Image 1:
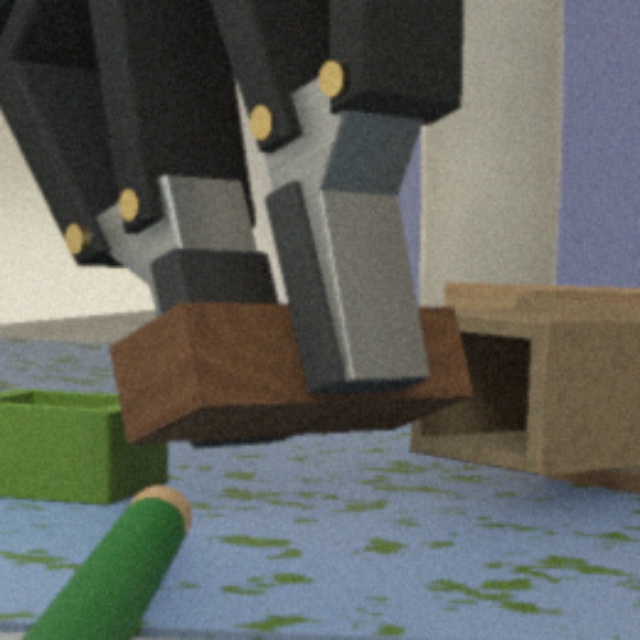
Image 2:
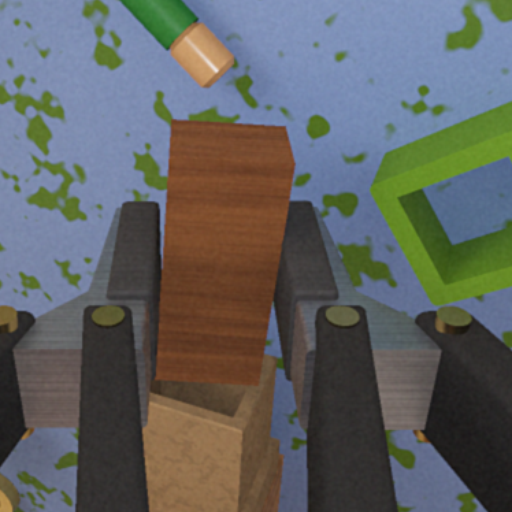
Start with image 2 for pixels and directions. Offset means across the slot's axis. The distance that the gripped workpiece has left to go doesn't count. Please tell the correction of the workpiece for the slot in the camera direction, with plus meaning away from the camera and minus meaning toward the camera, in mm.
+4.1 mm
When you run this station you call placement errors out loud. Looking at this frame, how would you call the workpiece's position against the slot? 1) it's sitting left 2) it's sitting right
2
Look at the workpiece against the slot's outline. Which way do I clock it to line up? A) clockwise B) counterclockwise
A
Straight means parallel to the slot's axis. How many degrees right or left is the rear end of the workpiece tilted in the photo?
4° right.
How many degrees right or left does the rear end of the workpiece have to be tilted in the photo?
4° left.
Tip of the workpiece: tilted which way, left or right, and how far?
4° to the left
